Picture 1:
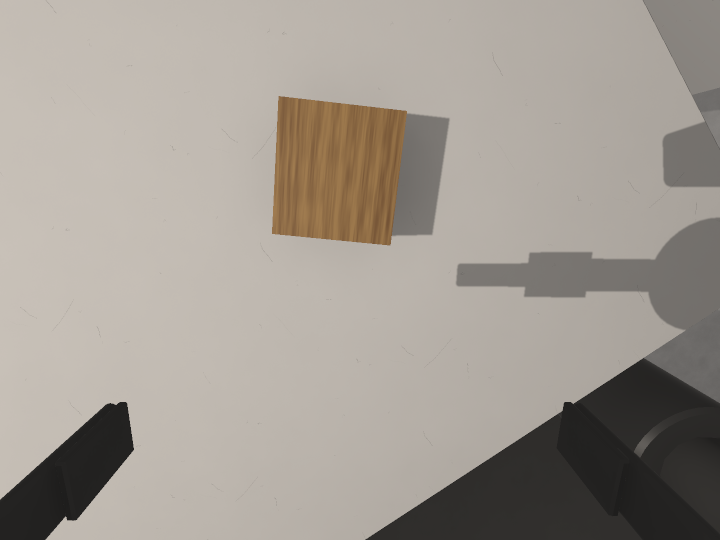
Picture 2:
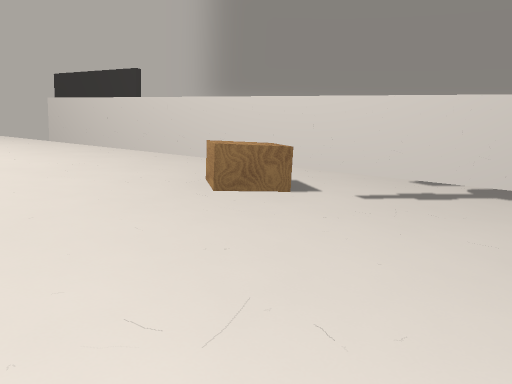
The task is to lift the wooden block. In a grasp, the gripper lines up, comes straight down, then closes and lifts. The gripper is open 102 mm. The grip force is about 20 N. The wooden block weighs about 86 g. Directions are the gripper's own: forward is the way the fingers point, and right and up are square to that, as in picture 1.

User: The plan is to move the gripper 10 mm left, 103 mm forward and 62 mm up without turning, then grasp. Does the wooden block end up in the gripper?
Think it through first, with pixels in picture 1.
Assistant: Open fingertips: [221, 169] and [436, 173]
Their height above the table: 43 mm
Way in: clear.
Between the pads: nothing. They close 7 mm short of it.
Answer: No.

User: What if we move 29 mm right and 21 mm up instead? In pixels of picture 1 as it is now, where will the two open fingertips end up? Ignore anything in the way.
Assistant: [253, 342] and [697, 344]

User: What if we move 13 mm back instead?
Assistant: [91, 469] and [595, 466]
